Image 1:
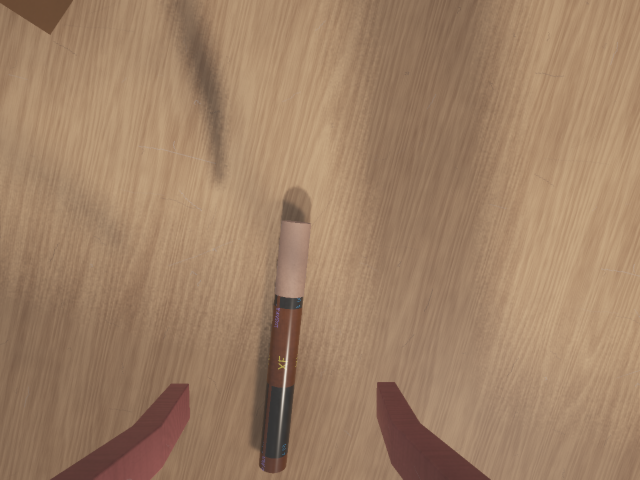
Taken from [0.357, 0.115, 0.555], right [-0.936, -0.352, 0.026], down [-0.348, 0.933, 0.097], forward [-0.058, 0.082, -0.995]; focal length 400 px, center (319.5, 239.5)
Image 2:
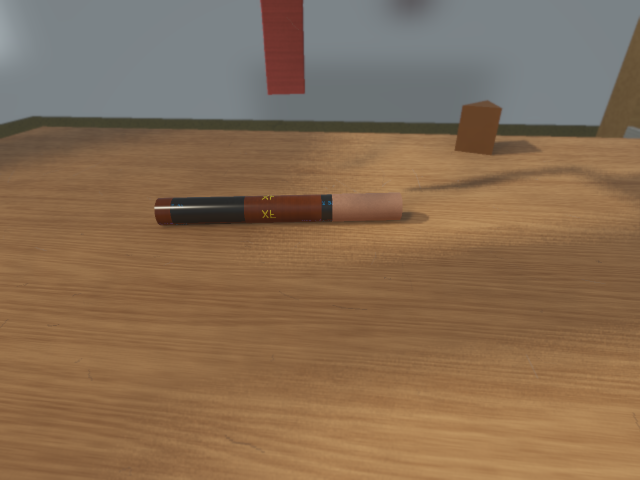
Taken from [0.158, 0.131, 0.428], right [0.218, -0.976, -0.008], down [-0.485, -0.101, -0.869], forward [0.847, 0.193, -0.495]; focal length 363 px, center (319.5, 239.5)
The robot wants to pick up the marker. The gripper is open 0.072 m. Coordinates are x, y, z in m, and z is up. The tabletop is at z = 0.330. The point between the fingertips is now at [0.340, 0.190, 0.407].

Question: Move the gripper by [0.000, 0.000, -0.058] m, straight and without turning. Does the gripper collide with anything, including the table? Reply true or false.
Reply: false

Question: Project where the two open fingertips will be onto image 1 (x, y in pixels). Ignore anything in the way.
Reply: [222, 346] and [358, 346]

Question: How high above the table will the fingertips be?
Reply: 0.020 m

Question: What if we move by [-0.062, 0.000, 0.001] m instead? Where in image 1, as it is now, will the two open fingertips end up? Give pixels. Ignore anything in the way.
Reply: [340, 454] and [522, 451]

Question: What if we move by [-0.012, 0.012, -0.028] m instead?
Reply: [224, 403] and [381, 401]

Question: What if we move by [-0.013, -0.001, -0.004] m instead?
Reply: [225, 405] and [406, 403]

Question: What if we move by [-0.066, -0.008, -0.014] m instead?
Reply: [352, 418] and [519, 417]

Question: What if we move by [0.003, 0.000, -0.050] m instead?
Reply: [213, 350] and [354, 349]

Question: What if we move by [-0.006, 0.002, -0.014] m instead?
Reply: [211, 393] and [382, 392]
